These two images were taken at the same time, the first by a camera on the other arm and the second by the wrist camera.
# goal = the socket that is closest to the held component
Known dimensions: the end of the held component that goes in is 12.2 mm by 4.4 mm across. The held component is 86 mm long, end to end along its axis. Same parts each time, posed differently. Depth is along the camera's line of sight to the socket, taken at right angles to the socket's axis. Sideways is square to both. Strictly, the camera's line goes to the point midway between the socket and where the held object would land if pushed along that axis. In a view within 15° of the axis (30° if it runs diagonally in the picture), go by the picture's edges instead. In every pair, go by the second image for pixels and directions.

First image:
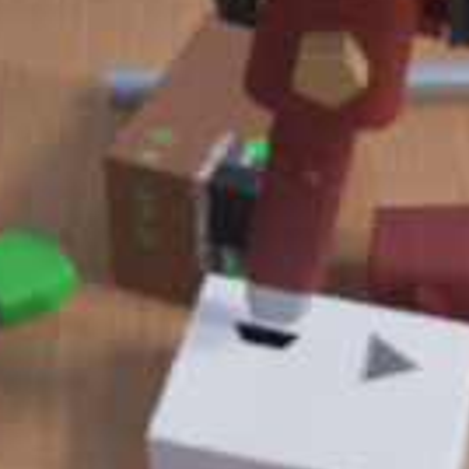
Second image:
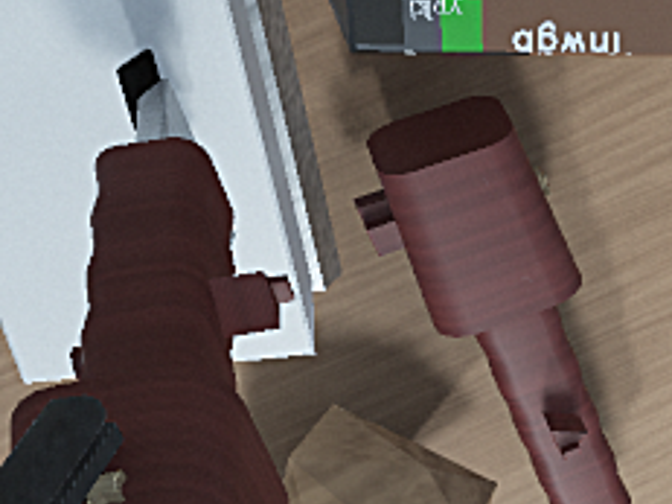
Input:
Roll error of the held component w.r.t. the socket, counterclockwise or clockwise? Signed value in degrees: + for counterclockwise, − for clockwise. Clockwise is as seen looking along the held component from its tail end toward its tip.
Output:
5.9

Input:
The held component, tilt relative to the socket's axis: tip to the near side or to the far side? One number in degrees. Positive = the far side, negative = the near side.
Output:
-7.8

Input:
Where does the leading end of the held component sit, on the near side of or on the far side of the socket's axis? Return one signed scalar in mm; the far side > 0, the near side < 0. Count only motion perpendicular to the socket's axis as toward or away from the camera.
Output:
0.2
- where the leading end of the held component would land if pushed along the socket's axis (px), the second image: (170, 108)

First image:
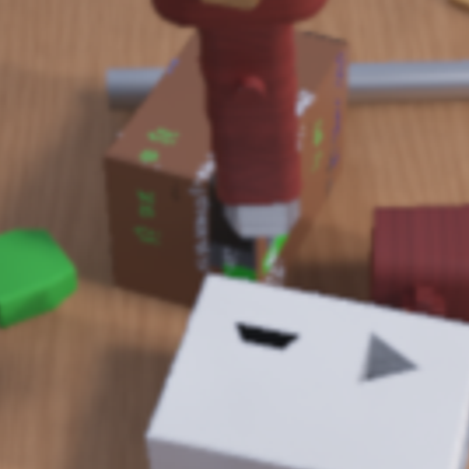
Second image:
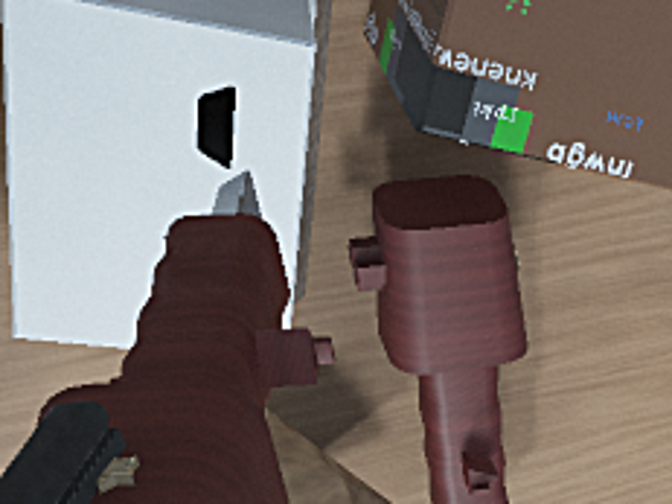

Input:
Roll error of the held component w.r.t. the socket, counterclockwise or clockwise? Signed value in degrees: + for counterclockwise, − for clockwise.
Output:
15.8

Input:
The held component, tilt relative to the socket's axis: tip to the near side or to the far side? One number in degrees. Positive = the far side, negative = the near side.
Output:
0.7
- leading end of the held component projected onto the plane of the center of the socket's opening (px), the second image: (237, 125)

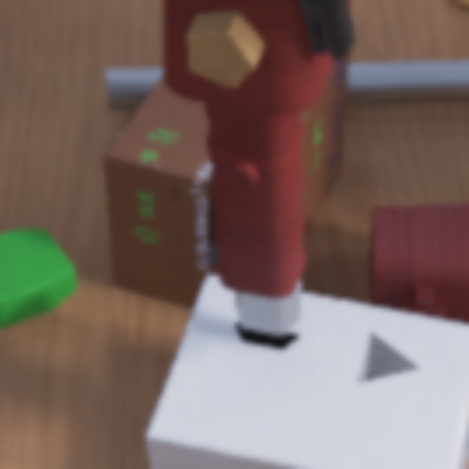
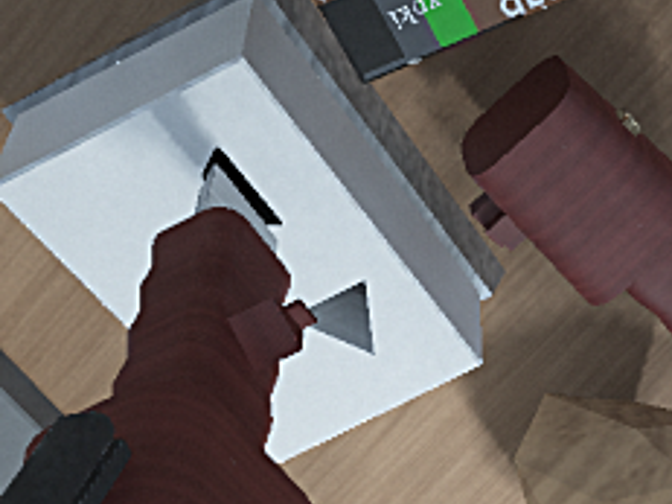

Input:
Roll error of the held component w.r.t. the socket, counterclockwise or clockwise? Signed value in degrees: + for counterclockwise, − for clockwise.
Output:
-1.2

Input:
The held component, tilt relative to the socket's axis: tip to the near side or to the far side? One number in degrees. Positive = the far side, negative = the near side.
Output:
1.5

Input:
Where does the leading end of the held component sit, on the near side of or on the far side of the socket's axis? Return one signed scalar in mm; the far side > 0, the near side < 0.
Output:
0.0
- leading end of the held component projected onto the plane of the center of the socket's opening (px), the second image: (237, 193)
